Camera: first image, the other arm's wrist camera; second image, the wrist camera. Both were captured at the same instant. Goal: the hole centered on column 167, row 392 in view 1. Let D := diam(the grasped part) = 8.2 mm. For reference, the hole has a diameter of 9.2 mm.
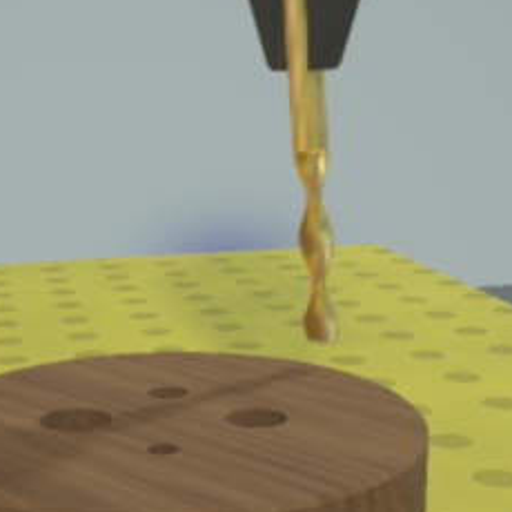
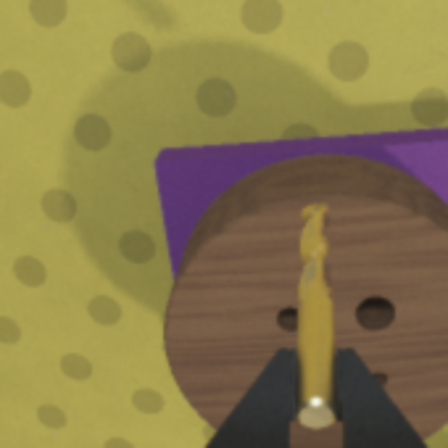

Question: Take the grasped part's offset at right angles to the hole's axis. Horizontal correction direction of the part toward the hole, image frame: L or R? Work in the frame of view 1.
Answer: L

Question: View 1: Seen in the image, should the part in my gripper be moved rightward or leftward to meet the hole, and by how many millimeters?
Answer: Leftward, 35.3 mm

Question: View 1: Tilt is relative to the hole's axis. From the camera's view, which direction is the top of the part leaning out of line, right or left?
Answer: Left

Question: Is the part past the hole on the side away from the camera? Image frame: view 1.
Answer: Yes

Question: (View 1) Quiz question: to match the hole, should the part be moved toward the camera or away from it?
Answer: Toward it

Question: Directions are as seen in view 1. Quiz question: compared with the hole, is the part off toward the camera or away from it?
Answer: Away from it

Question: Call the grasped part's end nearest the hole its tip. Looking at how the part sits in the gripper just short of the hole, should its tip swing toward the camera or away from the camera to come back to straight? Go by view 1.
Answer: Its tip should swing 4° toward the camera.

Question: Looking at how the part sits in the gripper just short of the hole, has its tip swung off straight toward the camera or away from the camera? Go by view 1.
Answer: Its tip has swung 4° away from the camera.
